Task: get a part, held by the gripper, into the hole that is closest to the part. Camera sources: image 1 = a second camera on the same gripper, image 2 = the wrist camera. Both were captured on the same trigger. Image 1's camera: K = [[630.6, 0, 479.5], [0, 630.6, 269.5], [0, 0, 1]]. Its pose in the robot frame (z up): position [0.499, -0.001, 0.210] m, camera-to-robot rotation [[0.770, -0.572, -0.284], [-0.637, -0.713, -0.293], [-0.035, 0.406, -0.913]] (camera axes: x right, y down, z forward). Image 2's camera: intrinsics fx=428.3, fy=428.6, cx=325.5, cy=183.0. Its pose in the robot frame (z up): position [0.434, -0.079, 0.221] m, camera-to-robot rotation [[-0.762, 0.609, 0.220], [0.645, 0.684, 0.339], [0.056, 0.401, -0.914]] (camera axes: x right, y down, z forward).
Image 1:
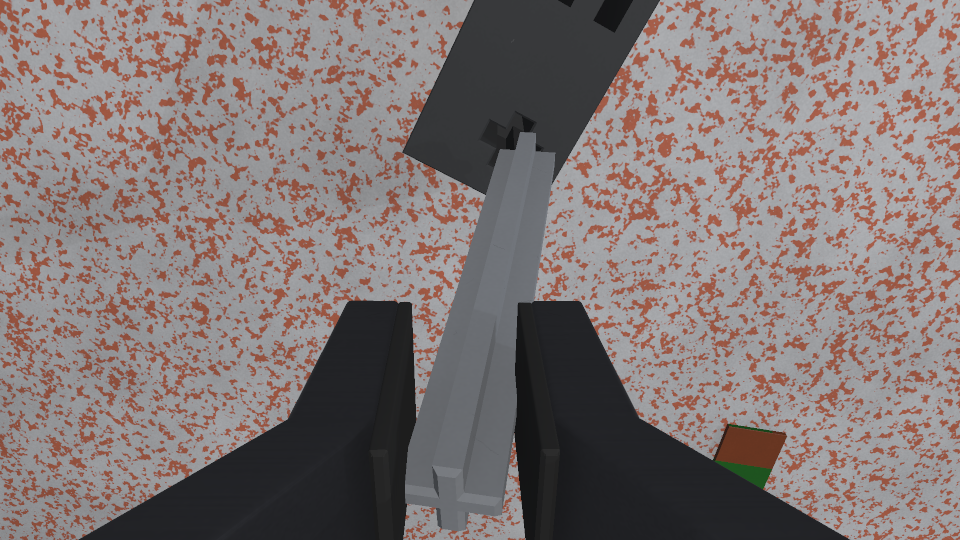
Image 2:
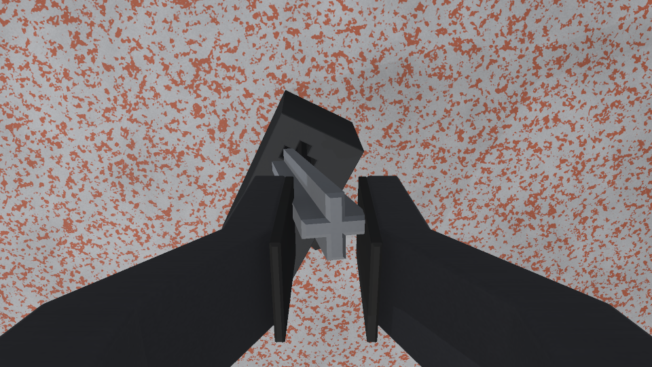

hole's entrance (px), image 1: (510, 144)
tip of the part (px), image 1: (527, 156)
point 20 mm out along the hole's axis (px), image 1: (511, 164)
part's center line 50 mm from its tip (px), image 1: (499, 281)
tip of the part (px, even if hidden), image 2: (288, 164)
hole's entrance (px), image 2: (298, 158)
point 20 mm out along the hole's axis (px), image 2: (298, 176)
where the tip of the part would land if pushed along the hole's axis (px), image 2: (289, 157)
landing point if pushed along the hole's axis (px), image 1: (526, 147)

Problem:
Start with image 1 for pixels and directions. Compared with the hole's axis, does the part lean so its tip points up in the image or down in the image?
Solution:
up

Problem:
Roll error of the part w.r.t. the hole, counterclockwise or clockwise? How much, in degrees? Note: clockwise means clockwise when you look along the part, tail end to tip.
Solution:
counterclockwise, 27°

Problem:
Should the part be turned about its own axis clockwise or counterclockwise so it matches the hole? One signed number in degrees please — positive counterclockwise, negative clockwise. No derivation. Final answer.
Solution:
-27

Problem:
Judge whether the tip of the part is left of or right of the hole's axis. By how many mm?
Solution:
right, 4.0 mm

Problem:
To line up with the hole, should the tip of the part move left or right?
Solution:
left

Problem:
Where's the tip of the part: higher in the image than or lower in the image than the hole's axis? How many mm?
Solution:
lower, 0.9 mm

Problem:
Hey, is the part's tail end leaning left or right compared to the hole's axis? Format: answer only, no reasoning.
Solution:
left

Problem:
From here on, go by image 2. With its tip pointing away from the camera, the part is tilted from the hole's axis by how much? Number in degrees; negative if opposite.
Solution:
14

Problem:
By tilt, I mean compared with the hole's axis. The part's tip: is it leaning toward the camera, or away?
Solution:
away

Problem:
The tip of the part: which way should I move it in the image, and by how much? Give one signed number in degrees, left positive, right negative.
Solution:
-6°

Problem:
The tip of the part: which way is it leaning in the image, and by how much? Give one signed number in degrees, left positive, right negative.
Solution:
6°
